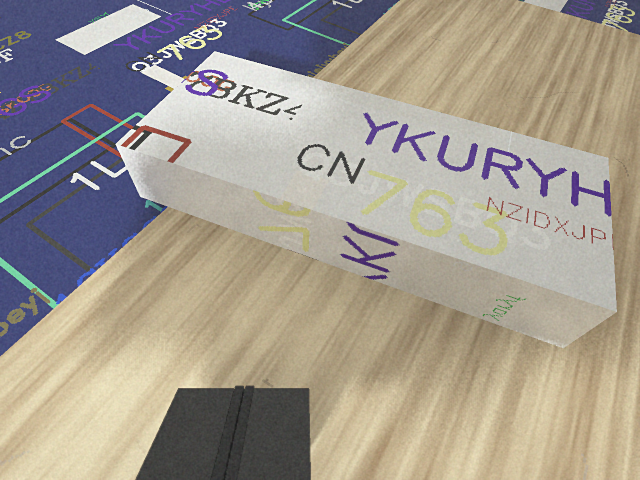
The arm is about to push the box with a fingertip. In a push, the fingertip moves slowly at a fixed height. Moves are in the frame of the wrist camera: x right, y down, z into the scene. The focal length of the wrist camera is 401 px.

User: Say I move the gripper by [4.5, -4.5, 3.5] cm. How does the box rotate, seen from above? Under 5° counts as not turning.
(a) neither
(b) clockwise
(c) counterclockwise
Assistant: c

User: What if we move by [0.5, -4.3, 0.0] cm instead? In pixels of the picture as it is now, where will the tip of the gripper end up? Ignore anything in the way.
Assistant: [274, 200]

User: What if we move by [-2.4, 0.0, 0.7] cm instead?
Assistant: [138, 409]
